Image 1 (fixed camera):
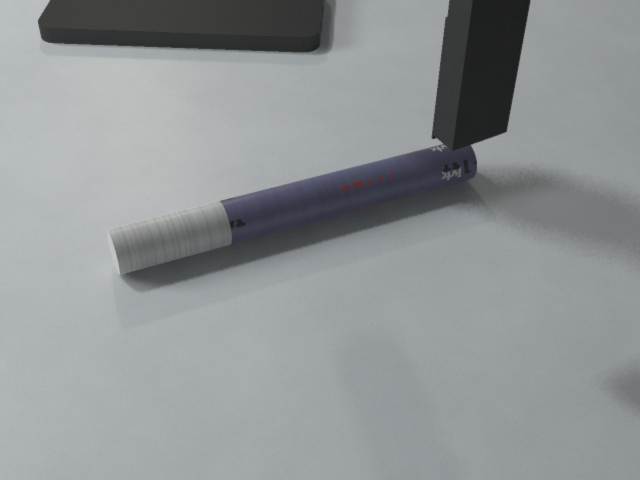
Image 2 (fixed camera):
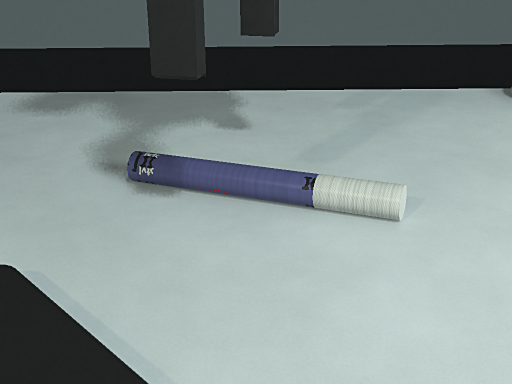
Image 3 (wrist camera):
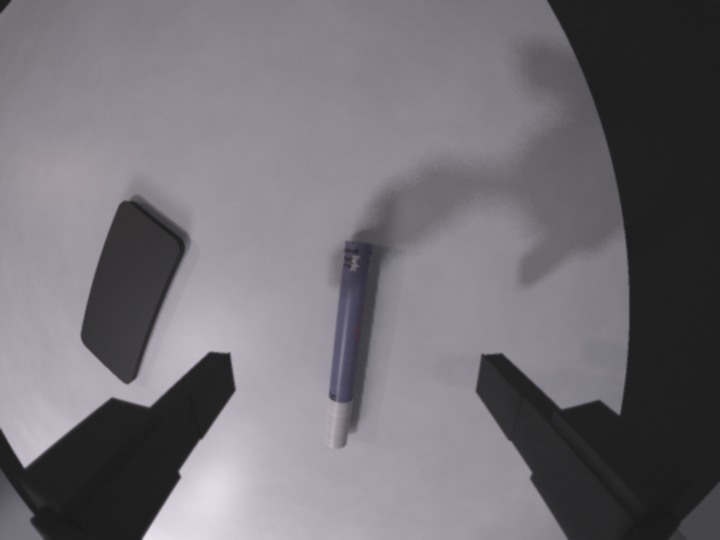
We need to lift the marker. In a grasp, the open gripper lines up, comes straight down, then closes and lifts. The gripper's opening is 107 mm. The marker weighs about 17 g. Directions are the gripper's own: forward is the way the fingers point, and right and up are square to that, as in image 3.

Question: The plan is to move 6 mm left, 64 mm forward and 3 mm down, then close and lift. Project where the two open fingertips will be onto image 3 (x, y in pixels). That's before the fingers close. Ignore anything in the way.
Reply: (262, 330) and (432, 332)

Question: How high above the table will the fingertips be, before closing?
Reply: 6 mm

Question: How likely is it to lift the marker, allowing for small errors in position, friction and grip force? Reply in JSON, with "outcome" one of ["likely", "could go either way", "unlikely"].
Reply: {"outcome": "likely"}

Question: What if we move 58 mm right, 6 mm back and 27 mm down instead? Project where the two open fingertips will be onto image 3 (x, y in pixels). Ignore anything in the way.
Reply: (366, 436) and (571, 411)

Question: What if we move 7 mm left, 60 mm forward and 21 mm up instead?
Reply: (256, 294) and (435, 295)
